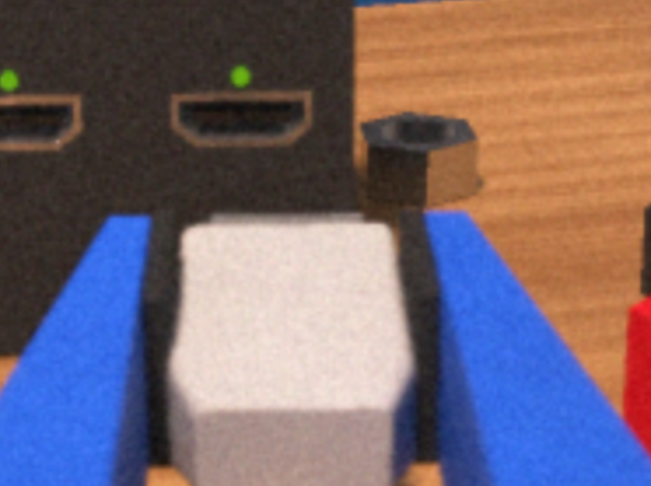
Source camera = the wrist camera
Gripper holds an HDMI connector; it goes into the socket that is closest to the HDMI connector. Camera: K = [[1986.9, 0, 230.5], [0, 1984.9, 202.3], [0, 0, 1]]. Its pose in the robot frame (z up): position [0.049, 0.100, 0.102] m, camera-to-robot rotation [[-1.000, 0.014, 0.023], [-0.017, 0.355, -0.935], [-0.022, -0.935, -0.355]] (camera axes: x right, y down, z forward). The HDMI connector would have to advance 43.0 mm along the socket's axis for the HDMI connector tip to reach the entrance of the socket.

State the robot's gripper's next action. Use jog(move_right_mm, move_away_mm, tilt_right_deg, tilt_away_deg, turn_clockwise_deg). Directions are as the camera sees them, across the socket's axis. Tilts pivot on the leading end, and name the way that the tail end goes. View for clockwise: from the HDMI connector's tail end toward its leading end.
jog(-4.4, 2.7, 0, 0, 0)
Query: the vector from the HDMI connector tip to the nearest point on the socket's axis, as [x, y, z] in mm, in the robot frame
[4.4, 0.0, -2.7]
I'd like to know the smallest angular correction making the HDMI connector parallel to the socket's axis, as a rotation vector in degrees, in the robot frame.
[0, 0, 0]
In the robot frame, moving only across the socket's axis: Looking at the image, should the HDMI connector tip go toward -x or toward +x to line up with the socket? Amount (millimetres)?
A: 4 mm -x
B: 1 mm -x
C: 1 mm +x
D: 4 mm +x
D
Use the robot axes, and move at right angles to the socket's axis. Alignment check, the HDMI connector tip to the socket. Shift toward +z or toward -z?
-z
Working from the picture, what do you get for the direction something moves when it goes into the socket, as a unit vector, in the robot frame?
[0.01, -1.00, 0.00]
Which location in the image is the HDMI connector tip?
(286, 236)
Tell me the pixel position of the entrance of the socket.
(241, 119)
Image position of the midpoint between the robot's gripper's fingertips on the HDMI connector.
(288, 290)
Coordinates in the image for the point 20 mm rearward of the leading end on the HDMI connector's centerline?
(289, 324)
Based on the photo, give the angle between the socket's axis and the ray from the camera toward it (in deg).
18
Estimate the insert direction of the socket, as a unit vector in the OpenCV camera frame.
[0.01, -0.36, 0.93]
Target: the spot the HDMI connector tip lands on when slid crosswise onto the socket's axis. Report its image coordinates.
(239, 264)
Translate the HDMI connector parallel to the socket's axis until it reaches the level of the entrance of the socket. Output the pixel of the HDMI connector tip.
(280, 96)
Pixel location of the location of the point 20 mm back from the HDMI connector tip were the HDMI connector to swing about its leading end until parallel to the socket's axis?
(290, 324)
